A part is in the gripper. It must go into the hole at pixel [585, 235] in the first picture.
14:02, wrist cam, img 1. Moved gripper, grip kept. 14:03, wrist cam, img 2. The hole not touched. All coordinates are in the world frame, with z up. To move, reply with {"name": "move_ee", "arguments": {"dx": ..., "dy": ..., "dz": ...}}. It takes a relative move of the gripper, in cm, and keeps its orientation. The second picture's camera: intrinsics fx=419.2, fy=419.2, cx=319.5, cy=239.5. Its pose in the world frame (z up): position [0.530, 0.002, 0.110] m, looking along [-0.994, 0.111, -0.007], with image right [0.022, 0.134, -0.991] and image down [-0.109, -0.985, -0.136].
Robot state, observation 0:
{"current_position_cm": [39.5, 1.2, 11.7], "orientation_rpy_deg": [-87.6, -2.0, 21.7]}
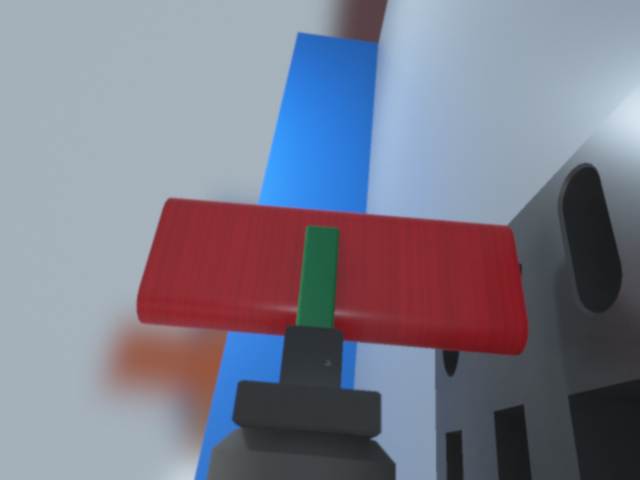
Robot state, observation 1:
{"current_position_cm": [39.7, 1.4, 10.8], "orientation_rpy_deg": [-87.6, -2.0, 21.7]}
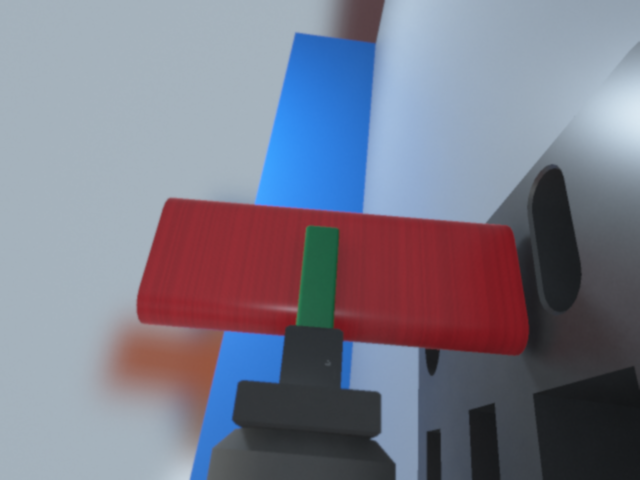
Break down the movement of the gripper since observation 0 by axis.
[0.2, 0.2, -0.9]
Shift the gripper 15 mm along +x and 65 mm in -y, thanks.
{"name": "move_ee", "arguments": {"dx": 1.5, "dy": -6.5, "dz": 0.0}}
